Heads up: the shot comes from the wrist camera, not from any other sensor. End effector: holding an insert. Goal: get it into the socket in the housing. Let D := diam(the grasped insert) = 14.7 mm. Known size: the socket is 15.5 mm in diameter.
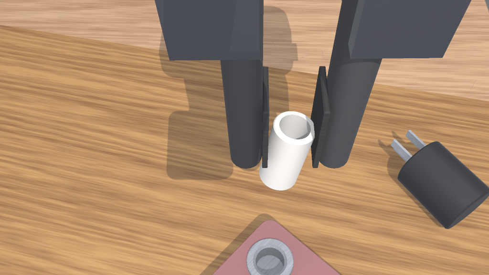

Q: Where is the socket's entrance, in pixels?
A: (270, 260)
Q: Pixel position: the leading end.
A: (278, 173)
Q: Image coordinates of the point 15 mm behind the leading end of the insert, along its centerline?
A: (286, 150)
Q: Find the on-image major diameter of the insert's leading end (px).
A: 39
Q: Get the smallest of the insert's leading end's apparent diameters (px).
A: 31
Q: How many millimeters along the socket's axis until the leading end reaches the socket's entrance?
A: 85.7 mm
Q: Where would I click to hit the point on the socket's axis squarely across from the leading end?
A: (274, 183)
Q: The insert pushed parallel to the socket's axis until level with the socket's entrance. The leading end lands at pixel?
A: (272, 252)
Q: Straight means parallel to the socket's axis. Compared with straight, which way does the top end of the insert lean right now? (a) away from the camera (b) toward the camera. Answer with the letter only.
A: a
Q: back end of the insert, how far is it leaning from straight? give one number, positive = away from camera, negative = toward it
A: +5°
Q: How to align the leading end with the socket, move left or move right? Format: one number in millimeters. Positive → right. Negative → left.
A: -1.2
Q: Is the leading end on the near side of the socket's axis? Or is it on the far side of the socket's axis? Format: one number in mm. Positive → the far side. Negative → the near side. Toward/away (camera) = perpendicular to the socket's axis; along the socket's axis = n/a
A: 4.4
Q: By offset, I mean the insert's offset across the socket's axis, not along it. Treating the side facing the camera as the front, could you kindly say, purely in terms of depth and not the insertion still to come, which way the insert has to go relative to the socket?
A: Toward the front
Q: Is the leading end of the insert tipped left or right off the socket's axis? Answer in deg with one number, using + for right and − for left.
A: -9
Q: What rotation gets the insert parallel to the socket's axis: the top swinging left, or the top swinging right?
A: Left
